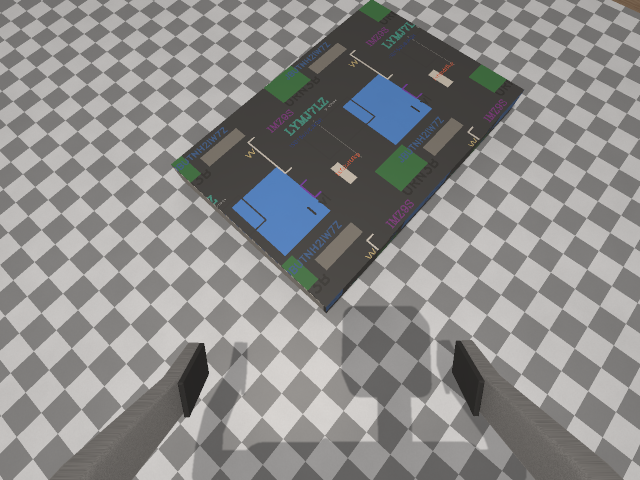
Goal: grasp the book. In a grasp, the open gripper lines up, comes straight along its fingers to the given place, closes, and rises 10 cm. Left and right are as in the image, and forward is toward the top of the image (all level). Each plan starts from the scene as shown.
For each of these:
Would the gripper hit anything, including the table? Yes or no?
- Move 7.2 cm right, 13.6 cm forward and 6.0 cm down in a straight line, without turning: Yes
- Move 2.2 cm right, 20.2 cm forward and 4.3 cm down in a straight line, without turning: Yes
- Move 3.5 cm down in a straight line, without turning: No
